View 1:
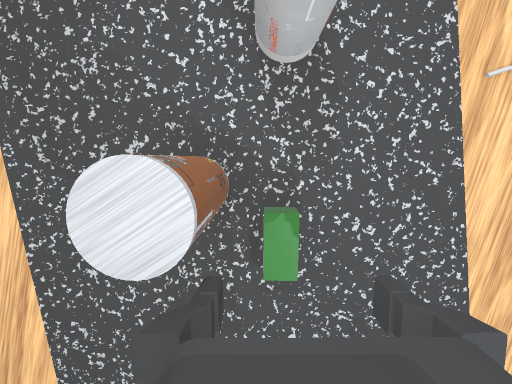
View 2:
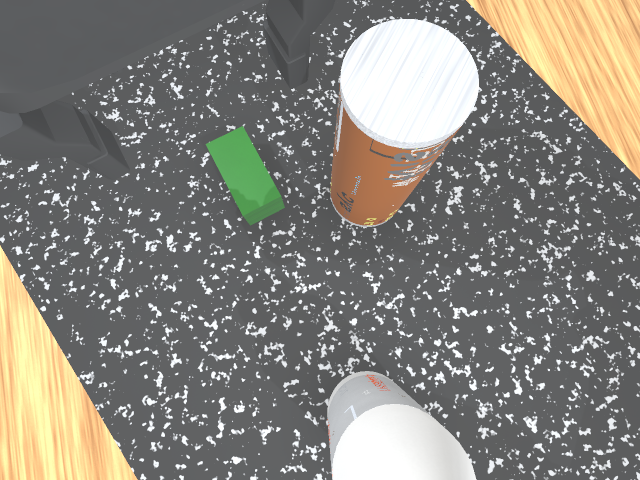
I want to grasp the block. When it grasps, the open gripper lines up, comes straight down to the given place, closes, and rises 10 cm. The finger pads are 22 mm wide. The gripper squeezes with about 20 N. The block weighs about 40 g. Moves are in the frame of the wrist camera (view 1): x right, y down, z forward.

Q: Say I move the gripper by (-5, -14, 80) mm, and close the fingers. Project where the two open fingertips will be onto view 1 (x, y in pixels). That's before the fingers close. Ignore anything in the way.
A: (228, 244) and (327, 243)

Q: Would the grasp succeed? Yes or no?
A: Yes
